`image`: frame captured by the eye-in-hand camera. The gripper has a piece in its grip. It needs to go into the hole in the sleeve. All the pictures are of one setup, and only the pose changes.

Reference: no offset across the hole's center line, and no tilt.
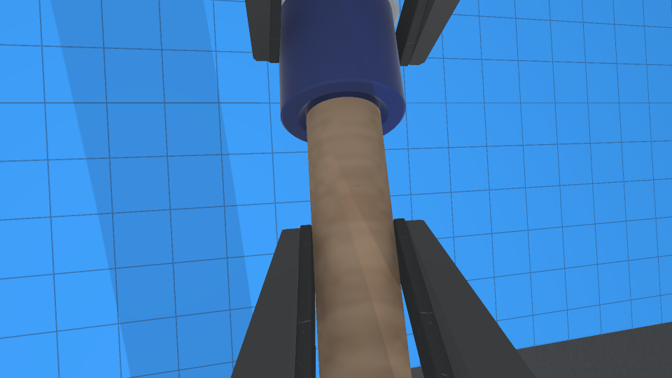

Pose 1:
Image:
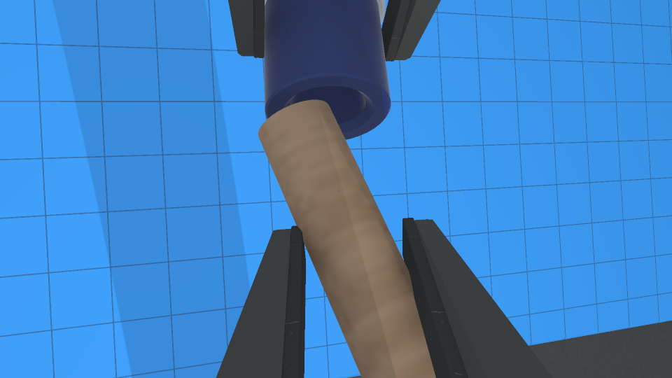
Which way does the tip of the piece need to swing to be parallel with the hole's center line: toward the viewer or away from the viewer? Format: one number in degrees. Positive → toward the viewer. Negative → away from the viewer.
-6

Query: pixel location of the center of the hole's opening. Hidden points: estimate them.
[328, 112]

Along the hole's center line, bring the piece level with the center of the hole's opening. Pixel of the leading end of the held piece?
[293, 110]

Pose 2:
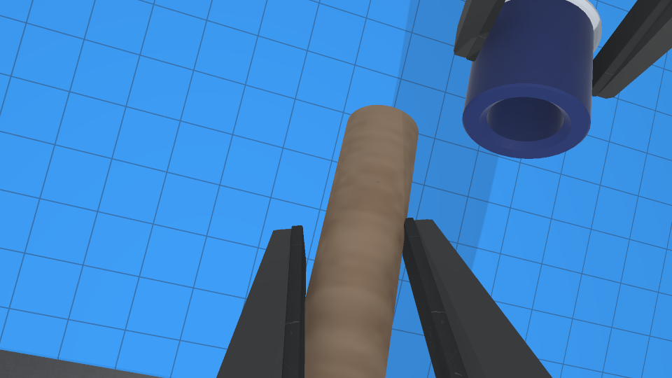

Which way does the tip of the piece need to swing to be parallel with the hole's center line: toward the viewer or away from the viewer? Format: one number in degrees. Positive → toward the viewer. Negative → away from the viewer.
6

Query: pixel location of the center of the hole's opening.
[523, 125]

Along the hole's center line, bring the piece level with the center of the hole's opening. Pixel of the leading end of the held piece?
[389, 101]
